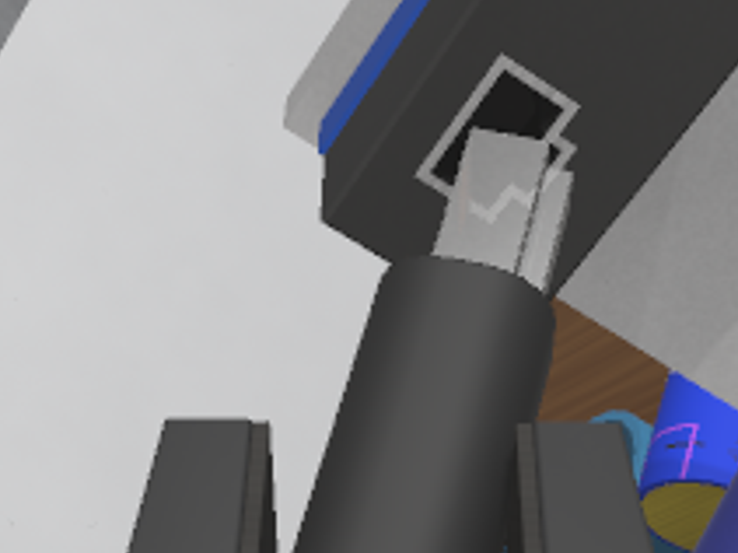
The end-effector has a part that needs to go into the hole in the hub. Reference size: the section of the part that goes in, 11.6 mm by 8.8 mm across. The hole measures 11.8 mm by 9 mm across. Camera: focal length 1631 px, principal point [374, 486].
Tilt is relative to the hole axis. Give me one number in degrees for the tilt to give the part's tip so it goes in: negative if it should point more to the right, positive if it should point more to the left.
+21°
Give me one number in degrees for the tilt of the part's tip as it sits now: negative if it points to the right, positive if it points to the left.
-21°
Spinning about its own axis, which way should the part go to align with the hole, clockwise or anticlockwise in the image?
It should go clockwise.
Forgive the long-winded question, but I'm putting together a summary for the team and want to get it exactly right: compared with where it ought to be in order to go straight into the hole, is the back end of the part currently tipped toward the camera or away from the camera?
Away
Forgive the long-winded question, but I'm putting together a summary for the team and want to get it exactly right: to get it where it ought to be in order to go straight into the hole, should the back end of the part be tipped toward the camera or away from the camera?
Toward
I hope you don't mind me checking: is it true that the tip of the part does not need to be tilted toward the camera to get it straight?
Yes
